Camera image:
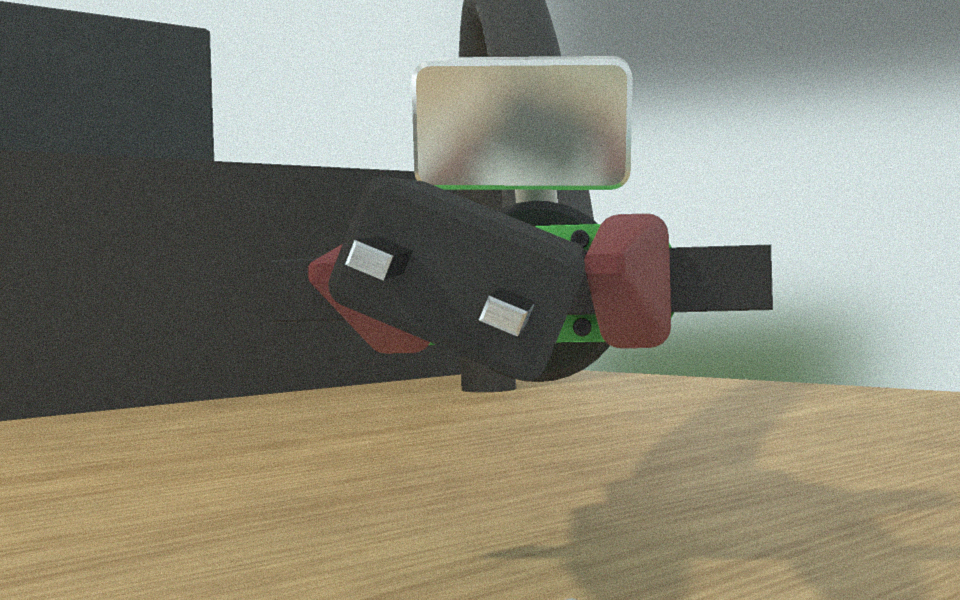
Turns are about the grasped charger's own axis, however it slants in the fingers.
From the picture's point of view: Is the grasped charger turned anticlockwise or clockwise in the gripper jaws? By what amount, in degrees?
24 degrees clockwise
